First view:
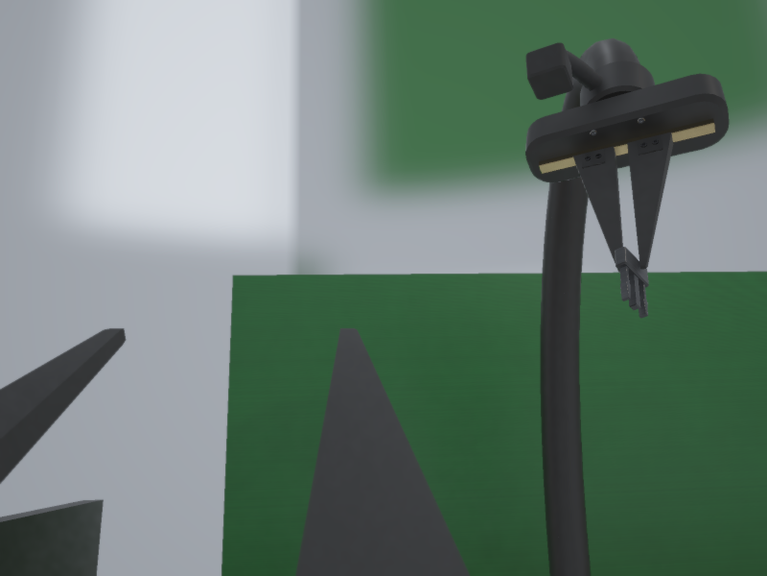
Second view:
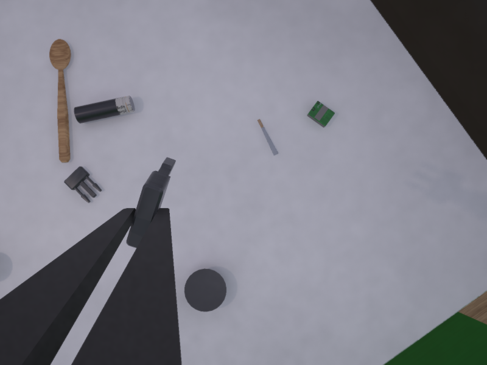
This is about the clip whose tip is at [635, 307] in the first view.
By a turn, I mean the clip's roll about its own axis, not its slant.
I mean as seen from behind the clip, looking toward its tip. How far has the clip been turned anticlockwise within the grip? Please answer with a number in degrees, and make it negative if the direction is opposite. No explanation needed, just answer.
-21
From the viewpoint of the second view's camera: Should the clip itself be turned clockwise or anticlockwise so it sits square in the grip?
Anticlockwise
